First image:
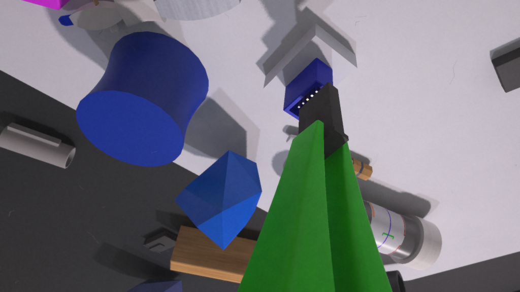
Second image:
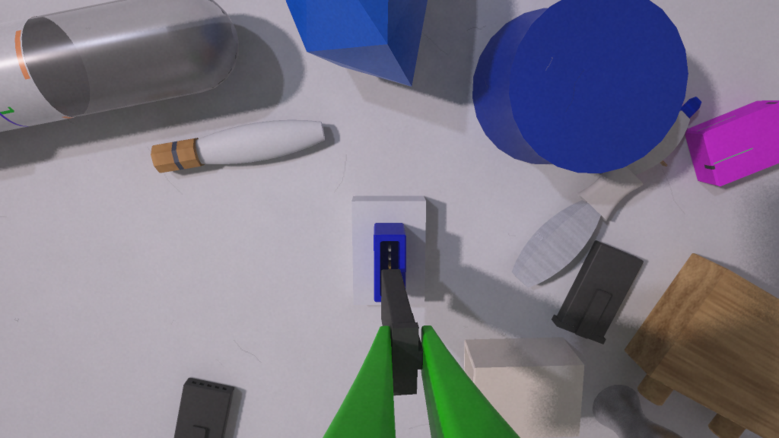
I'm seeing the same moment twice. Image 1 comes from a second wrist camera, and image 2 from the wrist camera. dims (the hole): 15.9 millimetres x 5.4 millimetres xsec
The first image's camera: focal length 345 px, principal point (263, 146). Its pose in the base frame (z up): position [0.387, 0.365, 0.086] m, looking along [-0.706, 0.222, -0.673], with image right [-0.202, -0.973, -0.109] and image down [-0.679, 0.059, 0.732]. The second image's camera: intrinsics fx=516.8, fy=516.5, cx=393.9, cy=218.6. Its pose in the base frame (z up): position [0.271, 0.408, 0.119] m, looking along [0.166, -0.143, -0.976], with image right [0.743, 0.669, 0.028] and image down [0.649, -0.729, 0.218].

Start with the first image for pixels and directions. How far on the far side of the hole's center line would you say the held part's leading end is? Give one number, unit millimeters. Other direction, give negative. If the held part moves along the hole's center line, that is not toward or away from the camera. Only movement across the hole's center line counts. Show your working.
The first image: tip at (317, 100), hole at (307, 102)
The second image: tip at (390, 294), hole at (390, 269)
Let g be the gap along the axis, d the offset away from the first image's camera, and s the offset to the right in the first image
s ≈ 3.8 mm
In the first image it looks -0.8 mm out along the axis: 0.64 g + 0.77 d - 0.02 s = -0.8
In the second image it looks 6.8 mm out along the axis: 0.31 g - 0.75 d + 0.58 s = 6.8
Solving: g = 4.2 mm, d = -4.4 mm
Answer: -4.4
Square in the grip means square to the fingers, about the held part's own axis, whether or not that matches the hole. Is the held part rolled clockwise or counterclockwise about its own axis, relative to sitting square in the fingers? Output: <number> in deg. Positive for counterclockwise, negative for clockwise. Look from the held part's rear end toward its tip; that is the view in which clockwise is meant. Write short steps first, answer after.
Across its tip, its midline runs from (303, 113) to (333, 85)
Square in the fingers, that would run from (303, 113) to (333, 85)
So it's rolled about 0°
Answer: 0
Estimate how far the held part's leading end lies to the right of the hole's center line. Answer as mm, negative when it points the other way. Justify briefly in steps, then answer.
Tip at (317, 100), hole at (307, 102)
Gap along the axis ≈ 4.1 mm
Pushed straight in, it lands at (318, 92)
Its miss has a component of 10.4 px right
Scale that way ≈ 2.71 px/mm
Offset = 10.4 / 2.71 = 3.8 mm
Answer: 3.8
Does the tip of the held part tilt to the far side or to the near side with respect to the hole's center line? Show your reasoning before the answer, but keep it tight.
Tip at (317, 100)
10 mm back along its center line: (318, 115)
If it were straight, that would be at (317, 118)
The difference has a component of 3.4 px to the near side
At about 2.19 px/mm, that's 3.4 / 2.19 = 1.6 mm
Its rear end leans asin(1.6 / 10) = 9° that way, so its tip points to the far side
Answer: far side
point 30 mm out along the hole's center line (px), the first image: (305, 162)
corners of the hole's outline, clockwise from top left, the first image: (288, 110), (316, 85), (327, 93), (299, 117)
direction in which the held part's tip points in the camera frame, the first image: [0.10, -0.62, 0.78]
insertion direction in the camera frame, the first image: [0.11, -0.73, 0.67]
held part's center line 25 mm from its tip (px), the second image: (402, 348)
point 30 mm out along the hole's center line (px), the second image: (392, 312)
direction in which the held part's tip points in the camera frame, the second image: [-0.11, -0.34, 0.93]
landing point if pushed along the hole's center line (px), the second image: (390, 289)
